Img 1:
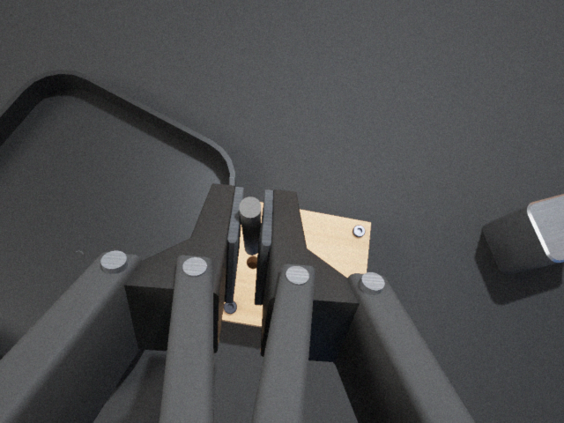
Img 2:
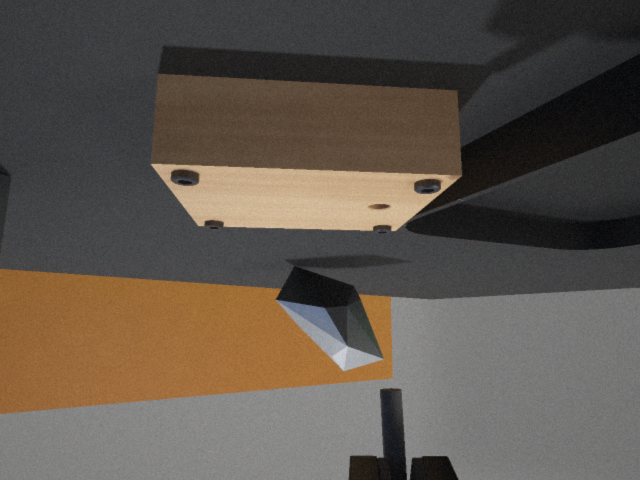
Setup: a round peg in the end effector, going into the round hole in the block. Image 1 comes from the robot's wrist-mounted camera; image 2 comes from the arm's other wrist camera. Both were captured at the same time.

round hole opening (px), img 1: (253, 262)
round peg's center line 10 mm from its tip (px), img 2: (393, 435)
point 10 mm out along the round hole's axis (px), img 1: (253, 258)
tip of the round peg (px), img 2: (390, 389)
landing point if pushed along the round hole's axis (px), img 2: (386, 203)
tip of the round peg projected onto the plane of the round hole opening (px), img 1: (249, 269)
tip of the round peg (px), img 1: (252, 247)
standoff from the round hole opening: 44.9 mm
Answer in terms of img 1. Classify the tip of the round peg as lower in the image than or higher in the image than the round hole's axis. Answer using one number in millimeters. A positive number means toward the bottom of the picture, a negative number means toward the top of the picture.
3.3
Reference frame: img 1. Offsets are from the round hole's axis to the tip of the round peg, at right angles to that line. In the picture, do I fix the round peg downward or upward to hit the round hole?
Fix it upward in the picture.
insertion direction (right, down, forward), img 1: [-0.10, 0.30, 0.95]
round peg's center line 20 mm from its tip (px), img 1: (251, 232)
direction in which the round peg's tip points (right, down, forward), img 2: [-0.03, -0.98, 0.19]
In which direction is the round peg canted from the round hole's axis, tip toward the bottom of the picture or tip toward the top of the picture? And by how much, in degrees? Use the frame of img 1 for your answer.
0 deg
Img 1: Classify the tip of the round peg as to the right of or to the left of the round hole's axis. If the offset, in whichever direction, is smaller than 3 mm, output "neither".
neither
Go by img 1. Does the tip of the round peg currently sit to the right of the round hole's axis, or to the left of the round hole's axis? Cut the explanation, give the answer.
left
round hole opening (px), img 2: (379, 207)
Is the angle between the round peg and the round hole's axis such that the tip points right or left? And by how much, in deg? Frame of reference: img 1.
2 deg right
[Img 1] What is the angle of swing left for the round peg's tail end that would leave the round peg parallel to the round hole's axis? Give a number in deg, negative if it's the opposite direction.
-2
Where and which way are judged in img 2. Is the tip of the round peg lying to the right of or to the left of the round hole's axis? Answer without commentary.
right
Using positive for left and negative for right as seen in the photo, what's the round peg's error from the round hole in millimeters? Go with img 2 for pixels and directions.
-1.9 mm
